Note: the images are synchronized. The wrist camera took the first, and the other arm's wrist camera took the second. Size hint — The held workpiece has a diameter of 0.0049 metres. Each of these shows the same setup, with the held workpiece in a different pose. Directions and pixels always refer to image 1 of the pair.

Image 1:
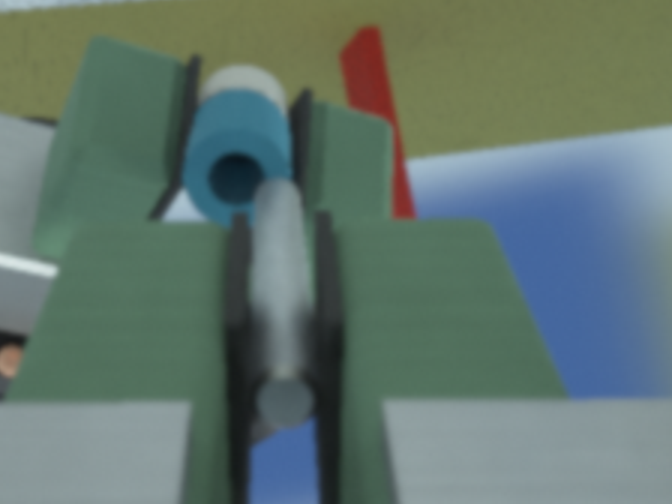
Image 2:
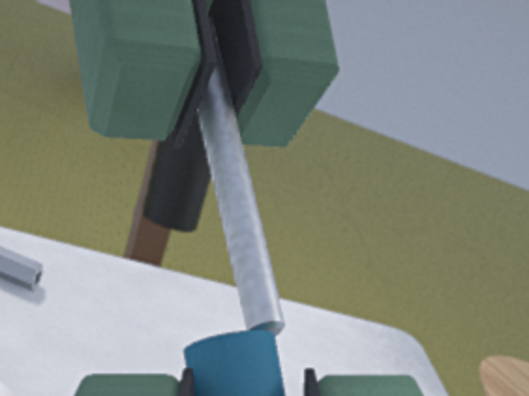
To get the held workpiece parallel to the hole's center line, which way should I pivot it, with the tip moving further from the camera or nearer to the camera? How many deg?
Nearer, 8°
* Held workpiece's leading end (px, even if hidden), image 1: [277, 198]

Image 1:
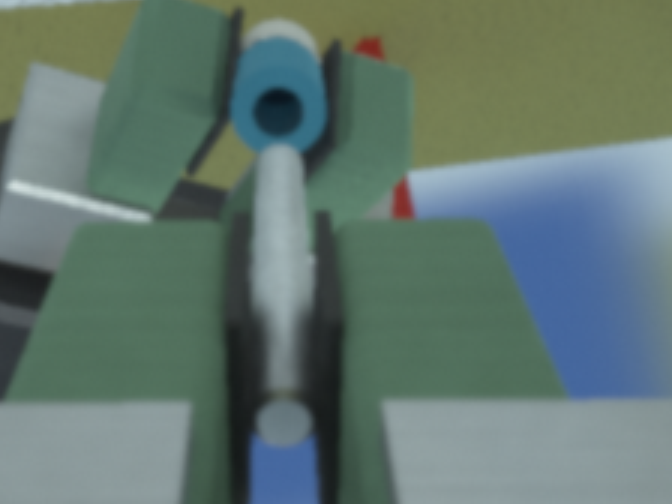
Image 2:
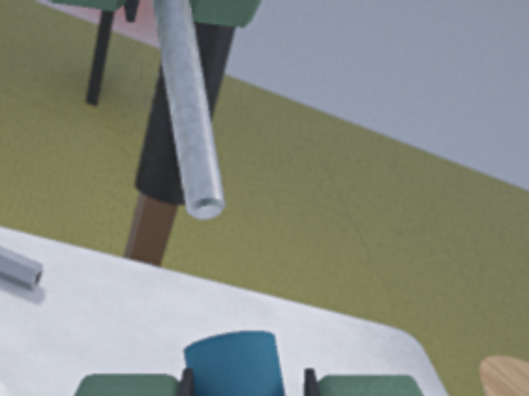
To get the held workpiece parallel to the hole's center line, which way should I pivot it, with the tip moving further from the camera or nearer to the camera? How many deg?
0°
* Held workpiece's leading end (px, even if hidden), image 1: [279, 164]
